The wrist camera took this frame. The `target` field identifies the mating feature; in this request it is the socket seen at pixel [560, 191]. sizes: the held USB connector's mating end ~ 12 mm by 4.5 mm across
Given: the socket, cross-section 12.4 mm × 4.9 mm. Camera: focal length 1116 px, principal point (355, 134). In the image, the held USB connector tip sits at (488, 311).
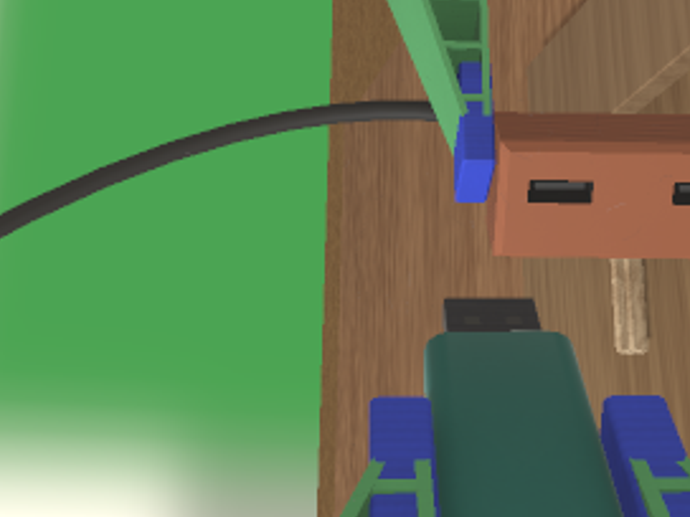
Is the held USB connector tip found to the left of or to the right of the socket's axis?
Left
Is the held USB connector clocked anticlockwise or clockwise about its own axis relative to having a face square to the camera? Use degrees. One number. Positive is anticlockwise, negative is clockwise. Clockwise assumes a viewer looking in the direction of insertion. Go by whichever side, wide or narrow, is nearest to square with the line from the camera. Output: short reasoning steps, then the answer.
Across its tip, its midline runs from (443, 311) to (533, 310)
Square to the camera, that would run from (443, 318) to (532, 303)
So it's rolled about 11° clockwise
So: -11
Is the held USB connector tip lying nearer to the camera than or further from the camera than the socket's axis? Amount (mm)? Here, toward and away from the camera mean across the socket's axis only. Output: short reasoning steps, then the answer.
Tip at (488, 311), socket at (560, 191)
Gap along the axis ≈ 65.3 mm
Pushed straight in, it lands at (453, 122)
Its miss has a component of 94.7 px nearer to the camera
Scale that way ≈ 4.76 px/mm
Offset = 94.7 / 4.76 = 19.9 mm
So: 19.9 mm nearer
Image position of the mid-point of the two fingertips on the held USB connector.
(513, 464)
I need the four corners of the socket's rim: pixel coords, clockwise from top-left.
(529, 180), (594, 180), (591, 203), (527, 202)
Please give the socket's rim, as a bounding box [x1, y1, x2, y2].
[527, 180, 594, 203]
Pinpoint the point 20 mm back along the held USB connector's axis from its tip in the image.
(504, 403)
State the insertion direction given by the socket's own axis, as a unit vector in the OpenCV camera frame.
[0.01, -0.40, 0.92]
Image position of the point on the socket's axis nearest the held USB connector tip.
(634, 401)
